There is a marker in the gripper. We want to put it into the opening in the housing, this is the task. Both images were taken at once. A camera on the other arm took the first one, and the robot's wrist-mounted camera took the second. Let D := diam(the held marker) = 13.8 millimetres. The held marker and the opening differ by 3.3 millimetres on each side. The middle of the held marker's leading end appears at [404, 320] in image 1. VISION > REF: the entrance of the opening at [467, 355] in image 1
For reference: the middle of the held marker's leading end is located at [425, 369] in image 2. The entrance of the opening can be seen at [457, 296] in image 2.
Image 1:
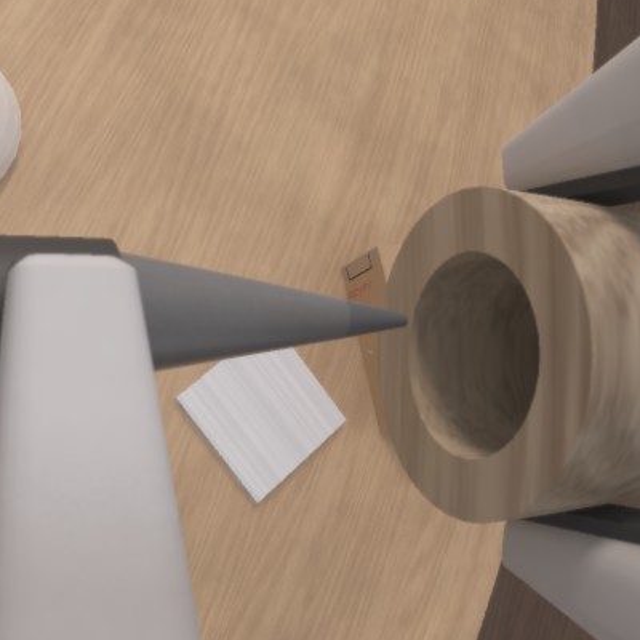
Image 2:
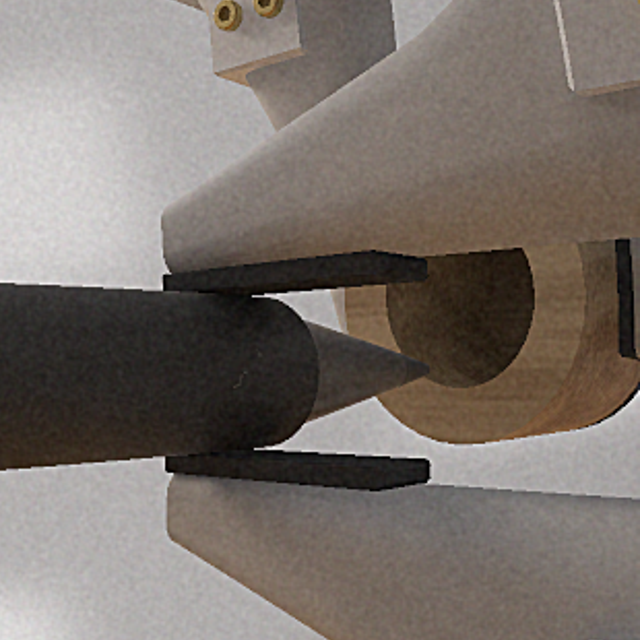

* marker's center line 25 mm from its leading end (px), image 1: [182, 315]
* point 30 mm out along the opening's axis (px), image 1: [183, 355]
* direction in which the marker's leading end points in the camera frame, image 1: [0.96, 0.00, 0.28]
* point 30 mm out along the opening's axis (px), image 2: [315, 282]
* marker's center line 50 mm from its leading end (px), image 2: [128, 374]
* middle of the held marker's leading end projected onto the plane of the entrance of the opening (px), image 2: [433, 369]
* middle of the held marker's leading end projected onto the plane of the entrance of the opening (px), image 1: [419, 320]
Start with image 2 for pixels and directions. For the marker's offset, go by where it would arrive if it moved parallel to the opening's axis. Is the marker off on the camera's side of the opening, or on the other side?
the other side
